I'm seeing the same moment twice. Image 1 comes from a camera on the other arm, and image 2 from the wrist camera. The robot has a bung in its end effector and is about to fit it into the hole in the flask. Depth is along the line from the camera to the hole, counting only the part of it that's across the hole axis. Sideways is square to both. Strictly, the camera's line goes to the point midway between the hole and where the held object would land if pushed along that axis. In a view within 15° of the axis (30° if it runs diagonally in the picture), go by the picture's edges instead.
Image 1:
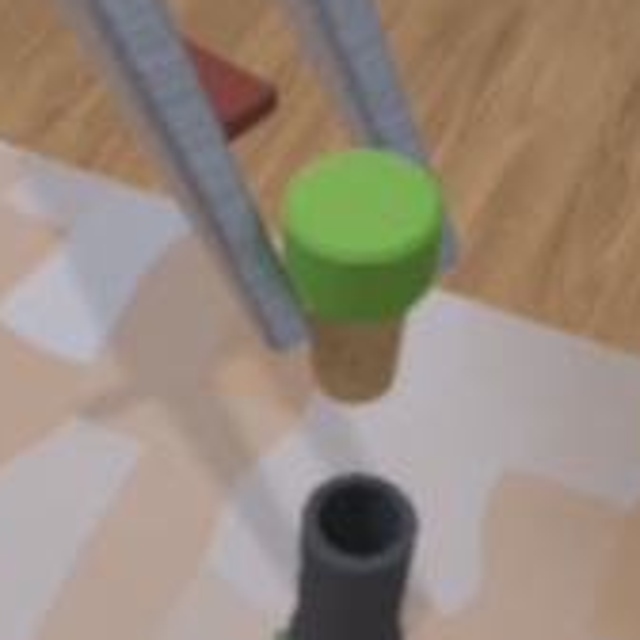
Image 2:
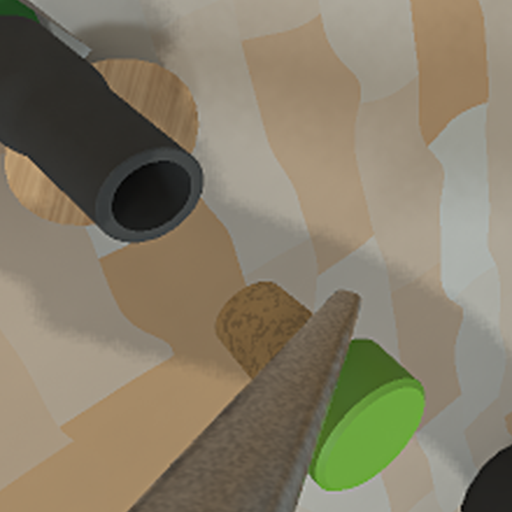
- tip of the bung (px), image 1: x=353, y=371
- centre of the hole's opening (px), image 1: x=359, y=520
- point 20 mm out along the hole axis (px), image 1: x=367, y=456
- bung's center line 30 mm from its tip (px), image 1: x=360, y=232
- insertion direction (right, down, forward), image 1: [0.00, 0.58, 0.81]
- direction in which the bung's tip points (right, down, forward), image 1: [0.04, 0.56, 0.83]
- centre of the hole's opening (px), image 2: x=152, y=196
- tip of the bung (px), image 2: x=249, y=312
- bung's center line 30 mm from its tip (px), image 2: x=353, y=415
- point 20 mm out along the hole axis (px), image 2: x=206, y=243
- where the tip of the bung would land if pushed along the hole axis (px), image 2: x=134, y=207
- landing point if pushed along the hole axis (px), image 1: x=339, y=513
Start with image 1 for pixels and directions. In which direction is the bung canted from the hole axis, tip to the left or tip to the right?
right
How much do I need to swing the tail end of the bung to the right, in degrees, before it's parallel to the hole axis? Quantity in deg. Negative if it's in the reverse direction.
1.7
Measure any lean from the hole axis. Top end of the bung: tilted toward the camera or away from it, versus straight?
Toward
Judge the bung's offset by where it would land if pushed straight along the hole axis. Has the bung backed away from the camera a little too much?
Yes
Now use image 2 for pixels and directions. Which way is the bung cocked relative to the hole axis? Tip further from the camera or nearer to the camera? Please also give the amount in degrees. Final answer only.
nearer, 2.1 degrees
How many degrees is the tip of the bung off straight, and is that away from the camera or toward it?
2.1°, toward the camera
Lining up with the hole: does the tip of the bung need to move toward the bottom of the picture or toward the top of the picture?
up
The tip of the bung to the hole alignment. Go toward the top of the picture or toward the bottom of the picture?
up
